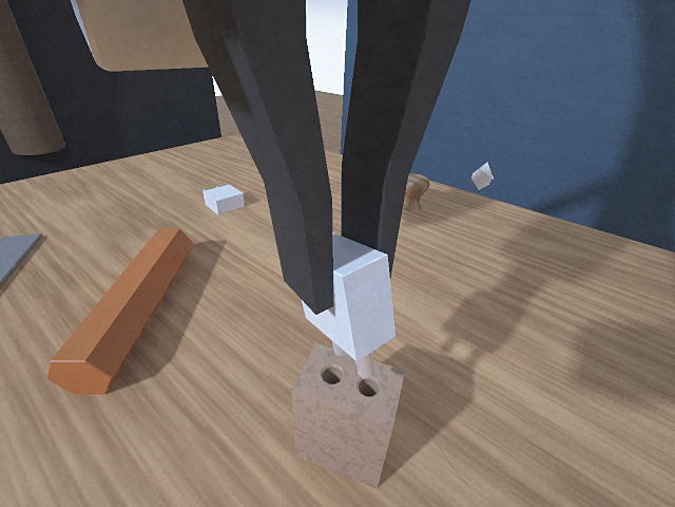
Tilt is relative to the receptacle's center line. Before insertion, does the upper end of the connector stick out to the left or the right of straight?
left

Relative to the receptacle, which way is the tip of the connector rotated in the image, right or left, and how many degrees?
Right, 12 degrees

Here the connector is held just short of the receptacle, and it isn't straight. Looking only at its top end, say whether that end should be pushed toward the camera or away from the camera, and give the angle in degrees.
Toward the camera, 7°

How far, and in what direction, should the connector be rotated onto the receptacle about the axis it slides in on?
35 degrees counterclockwise

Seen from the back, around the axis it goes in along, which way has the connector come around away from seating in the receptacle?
Clockwise
